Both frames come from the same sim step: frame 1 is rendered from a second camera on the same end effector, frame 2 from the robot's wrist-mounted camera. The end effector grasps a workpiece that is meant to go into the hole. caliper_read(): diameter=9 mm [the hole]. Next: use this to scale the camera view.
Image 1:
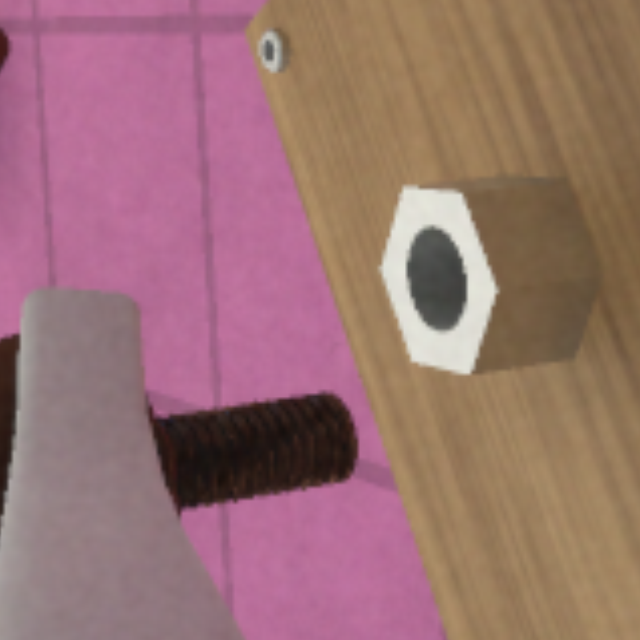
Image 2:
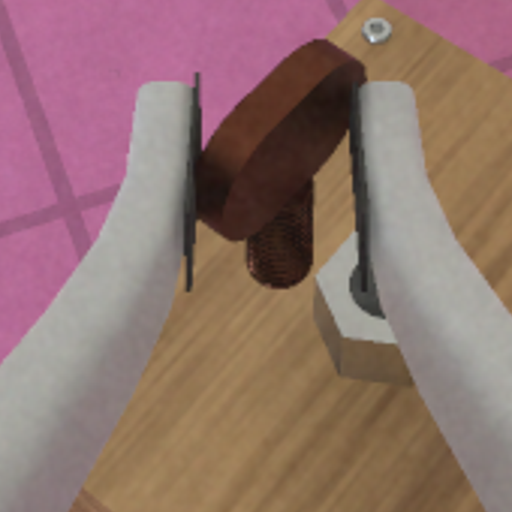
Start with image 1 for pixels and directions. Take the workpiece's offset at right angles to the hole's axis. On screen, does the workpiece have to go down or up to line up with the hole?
Up
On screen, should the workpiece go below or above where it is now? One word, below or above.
above
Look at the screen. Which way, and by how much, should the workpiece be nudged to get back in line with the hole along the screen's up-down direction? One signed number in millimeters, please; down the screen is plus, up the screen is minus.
-11.8 mm
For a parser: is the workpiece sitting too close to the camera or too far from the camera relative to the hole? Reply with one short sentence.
It is too far from the camera.
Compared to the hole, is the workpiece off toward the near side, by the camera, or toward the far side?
Toward the far side, 5.8 mm.
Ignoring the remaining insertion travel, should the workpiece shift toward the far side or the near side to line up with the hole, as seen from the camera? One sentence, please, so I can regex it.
It should shift toward the near side.
